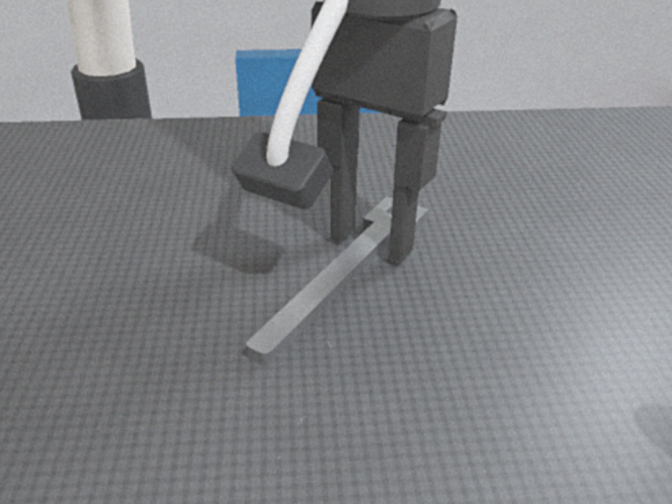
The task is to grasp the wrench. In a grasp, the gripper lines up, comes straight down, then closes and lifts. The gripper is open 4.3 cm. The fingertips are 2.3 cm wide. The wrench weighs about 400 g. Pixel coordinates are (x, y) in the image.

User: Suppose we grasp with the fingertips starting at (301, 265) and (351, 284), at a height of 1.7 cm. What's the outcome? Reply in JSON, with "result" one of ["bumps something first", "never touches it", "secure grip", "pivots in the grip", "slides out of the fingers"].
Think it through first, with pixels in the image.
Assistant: Way in: clear.
Between the pads: nothing. They close 0.6 cm short of it.
Answer: {"result": "never touches it"}
